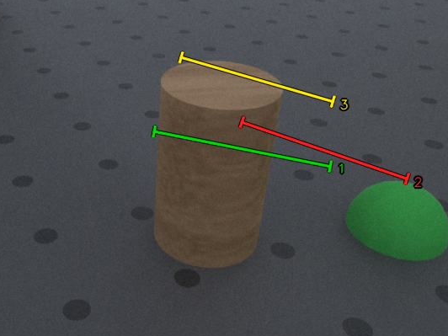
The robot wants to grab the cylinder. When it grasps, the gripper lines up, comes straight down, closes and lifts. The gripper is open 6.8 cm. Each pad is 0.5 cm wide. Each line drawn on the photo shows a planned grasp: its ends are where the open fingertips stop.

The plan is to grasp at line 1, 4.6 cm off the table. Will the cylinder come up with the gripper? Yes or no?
Yes
